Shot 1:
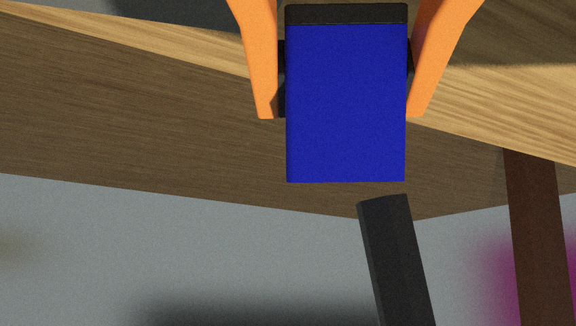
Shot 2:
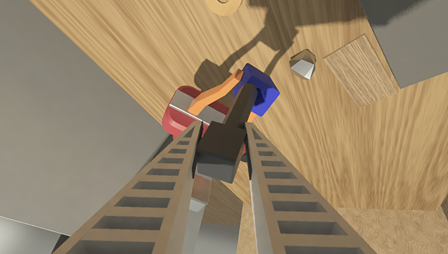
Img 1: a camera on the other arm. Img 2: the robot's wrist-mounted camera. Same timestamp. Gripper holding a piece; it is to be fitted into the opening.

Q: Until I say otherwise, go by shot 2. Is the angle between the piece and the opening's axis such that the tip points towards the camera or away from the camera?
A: towards

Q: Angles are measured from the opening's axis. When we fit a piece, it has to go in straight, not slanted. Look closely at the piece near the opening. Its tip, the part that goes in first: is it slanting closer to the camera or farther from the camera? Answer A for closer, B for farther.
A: A

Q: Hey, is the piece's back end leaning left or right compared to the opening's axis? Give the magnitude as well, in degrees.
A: 20 degrees left
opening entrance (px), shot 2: [256, 97]
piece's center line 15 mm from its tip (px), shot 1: [393, 260]
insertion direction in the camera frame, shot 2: [0.01, -0.52, 0.86]
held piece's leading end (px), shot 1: [380, 199]

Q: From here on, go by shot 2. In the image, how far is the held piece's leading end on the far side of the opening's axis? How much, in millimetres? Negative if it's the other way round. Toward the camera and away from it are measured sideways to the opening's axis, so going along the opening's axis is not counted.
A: -9

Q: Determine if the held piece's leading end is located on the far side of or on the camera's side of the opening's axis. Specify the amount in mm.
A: 9 mm to the camera's side
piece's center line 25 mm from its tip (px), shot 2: [239, 112]
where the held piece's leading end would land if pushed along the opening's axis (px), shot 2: [247, 87]
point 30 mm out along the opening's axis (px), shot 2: [263, 116]
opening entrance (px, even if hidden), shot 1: [340, 173]
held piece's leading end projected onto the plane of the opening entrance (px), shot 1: [380, 171]
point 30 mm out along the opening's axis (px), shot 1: [340, 294]
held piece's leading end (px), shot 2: [248, 91]

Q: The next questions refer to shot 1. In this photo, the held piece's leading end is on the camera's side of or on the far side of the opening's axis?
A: far side
